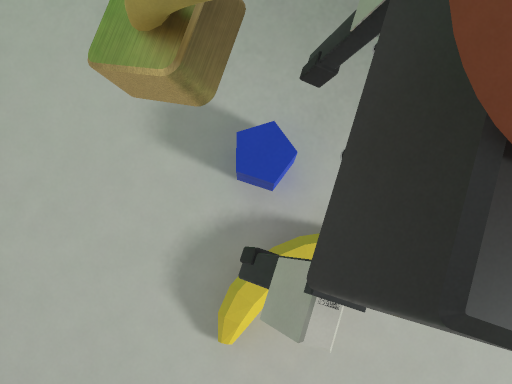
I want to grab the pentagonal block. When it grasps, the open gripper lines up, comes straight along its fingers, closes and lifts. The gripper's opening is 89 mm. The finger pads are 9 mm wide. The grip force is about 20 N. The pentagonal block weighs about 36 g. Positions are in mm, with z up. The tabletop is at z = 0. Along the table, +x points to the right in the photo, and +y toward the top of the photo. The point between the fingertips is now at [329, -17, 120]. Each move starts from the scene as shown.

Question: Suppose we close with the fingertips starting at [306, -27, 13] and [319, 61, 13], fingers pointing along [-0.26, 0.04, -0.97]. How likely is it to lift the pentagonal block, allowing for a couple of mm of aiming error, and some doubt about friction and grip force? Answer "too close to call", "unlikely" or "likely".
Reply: likely

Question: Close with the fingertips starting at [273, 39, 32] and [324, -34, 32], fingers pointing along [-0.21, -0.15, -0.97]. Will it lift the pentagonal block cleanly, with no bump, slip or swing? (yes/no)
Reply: no

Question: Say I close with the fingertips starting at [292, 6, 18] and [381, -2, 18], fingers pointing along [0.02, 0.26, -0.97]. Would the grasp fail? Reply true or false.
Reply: false
